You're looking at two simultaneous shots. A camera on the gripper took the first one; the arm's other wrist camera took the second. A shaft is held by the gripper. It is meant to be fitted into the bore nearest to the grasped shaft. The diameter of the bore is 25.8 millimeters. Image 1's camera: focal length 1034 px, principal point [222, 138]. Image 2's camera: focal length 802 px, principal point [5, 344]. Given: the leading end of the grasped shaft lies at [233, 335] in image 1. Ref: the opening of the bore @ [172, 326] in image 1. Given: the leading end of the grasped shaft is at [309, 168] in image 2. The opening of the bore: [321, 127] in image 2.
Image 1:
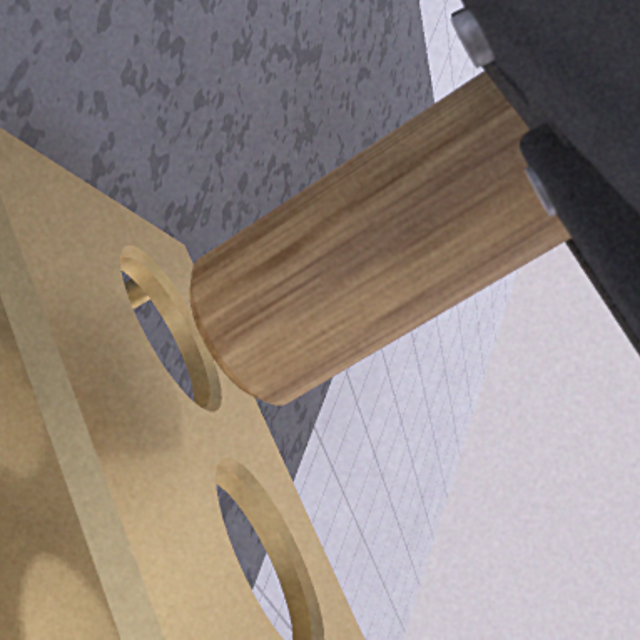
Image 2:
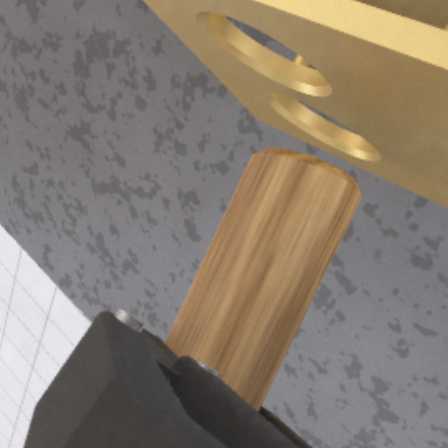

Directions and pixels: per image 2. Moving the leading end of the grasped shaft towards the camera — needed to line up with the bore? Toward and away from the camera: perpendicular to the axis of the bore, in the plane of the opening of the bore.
No
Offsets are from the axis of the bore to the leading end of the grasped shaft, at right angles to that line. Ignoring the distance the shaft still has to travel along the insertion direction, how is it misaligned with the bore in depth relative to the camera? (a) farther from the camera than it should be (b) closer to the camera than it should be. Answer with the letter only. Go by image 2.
b
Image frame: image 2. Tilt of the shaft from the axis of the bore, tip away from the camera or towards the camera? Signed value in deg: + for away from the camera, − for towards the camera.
6
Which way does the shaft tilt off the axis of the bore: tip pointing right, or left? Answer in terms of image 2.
Left
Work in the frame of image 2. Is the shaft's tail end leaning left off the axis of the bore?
No
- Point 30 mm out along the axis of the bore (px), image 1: [341, 228]
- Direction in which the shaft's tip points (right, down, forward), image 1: [-0.78, 0.54, 0.31]
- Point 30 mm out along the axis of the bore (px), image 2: [241, 245]
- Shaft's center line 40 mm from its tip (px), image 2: [226, 343]
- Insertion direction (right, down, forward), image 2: [0.51, -0.83, -0.23]
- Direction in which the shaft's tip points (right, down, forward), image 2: [0.40, -0.91, -0.10]
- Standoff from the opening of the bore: 10 mm
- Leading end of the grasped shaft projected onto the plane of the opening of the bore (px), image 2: [338, 125]
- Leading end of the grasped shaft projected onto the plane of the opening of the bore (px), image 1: [174, 369]
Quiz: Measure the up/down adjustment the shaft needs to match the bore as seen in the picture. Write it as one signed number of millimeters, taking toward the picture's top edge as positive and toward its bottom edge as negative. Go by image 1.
+6 mm
